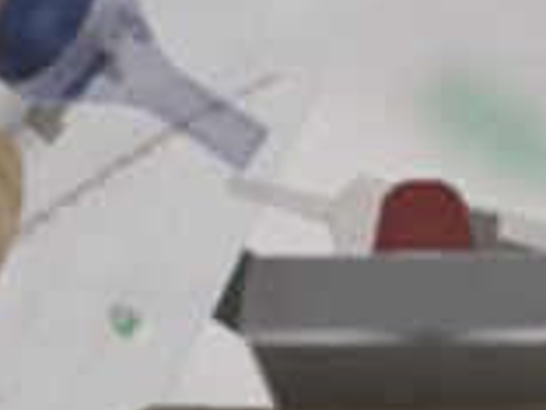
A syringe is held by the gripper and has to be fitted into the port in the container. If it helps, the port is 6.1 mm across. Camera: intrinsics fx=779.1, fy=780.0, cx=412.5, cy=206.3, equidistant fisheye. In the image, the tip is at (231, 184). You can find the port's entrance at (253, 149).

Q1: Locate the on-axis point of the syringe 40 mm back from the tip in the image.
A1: (468, 247)

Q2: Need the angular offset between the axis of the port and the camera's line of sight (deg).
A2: 78 deg

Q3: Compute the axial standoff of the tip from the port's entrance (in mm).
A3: 1.6 mm

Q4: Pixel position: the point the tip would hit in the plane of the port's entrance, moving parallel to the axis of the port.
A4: (223, 178)

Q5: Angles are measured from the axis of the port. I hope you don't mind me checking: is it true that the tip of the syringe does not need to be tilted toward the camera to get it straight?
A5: No

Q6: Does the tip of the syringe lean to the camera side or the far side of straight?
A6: It leans to the far side, by 14°.

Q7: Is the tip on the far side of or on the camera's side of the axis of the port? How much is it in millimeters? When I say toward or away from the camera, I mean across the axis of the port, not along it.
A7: Unclear from this view: somewhere between 18.0 mm to the camera's side and 5.0 mm to the camera's side. I'd look again from closer, or from another side.

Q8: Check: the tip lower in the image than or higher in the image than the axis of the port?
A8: lower

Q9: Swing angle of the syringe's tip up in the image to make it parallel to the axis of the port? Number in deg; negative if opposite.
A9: 17

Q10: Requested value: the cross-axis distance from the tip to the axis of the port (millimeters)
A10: 10.4 mm
